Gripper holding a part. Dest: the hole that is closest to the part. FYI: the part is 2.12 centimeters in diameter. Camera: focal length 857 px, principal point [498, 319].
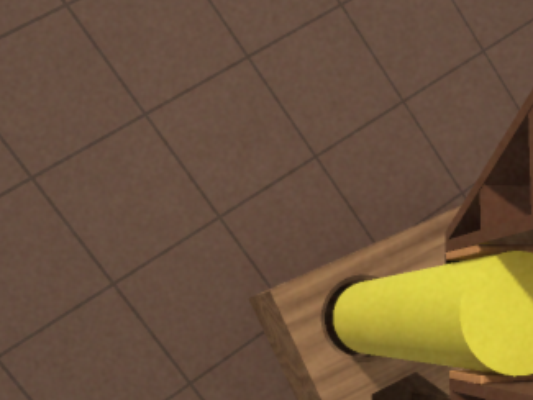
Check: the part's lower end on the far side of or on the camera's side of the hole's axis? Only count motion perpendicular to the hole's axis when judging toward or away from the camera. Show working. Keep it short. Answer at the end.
Tip at [369, 317], hole at [364, 318]
Gap along the axis ≈ 8.9 mm
Pushed straight in, it lands at [361, 318]
Its miss has a component of 3.3 px towards the camera
Scale that way ≈ 3.25 px/mm
Offset = 3.3 / 3.25 = 1.0 mm
=> Camera's side
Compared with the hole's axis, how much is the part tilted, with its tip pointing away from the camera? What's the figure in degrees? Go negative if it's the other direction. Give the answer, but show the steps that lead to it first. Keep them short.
Tip at [369, 317]
50 mm back along its center line: [417, 316]
If it were straight, that would be at [427, 311]
The difference has a component of 11.0 px towards the camera
At about 3.99 px/mm, that's 11.0 / 3.99 = 2.8 mm
Its tail end leans asin(2.8 / 50) = 3° that way, so its tip points away from the camera
=> 3
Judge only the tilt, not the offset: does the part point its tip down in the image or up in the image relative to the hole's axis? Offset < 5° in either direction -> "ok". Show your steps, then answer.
Tip at [369, 317]
50 mm back along its center line: [417, 316]
If it were straight, that would be at [427, 311]
The difference has a component of 3.8 px down in the image
At about 4.22 px/mm, that's 3.8 / 4.22 = 0.9 mm
Its tail end leans asin(0.9 / 50) = 1° that way, so its tip points up in the image
=> ok
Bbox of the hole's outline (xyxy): [325, 279, 402, 357]
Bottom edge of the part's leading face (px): [373, 353]
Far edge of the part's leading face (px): [404, 313]
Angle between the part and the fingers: 0°
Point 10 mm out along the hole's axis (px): [374, 317]
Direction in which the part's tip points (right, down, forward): [-0.37, 0.00, 0.93]
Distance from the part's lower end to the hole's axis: 1.0 mm
